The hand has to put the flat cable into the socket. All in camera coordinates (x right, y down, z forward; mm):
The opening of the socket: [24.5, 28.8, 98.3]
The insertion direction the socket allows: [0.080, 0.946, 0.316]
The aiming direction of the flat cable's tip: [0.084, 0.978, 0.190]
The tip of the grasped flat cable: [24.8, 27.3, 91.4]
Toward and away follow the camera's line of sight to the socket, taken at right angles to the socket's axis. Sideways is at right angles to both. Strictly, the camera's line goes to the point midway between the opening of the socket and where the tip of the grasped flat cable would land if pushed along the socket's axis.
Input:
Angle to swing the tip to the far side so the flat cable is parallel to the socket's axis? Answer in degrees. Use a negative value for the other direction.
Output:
+7
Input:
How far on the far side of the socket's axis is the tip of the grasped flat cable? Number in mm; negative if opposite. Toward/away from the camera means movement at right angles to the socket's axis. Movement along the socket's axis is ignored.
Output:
-5.7
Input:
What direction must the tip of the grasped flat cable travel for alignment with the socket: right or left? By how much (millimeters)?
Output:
left, 2.1 mm
